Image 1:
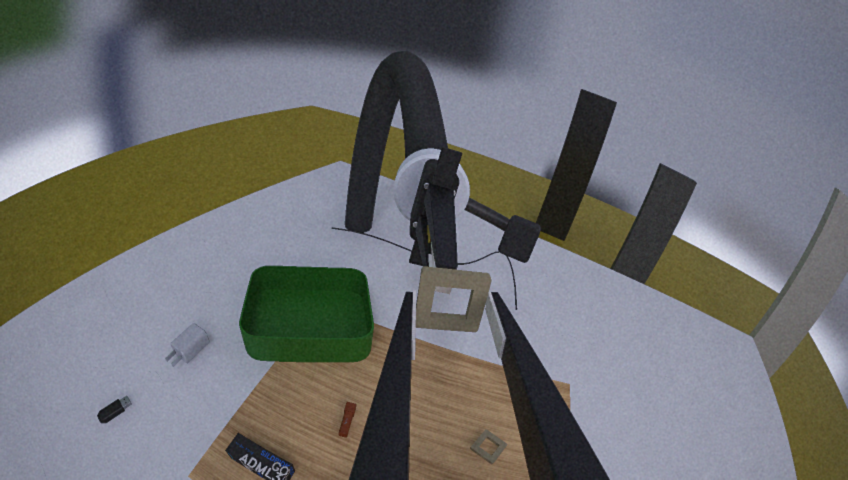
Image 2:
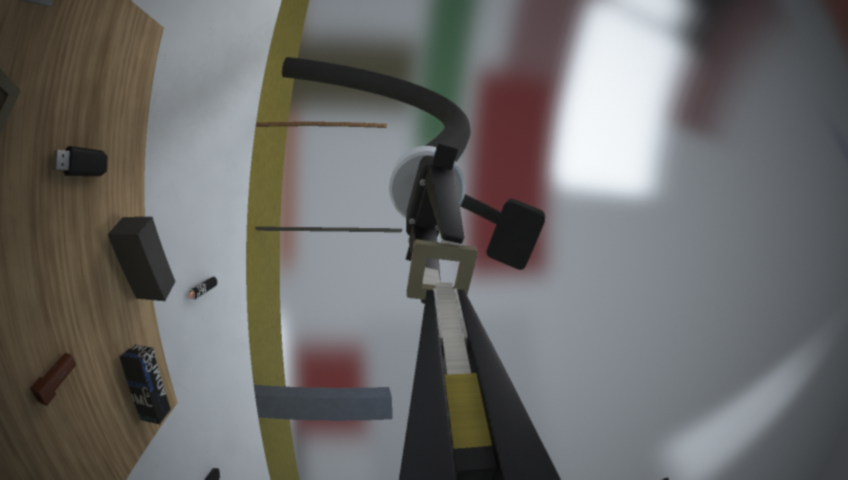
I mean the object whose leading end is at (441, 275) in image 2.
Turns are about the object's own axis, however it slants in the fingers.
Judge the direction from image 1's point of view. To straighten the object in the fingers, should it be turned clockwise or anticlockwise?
anticlockwise
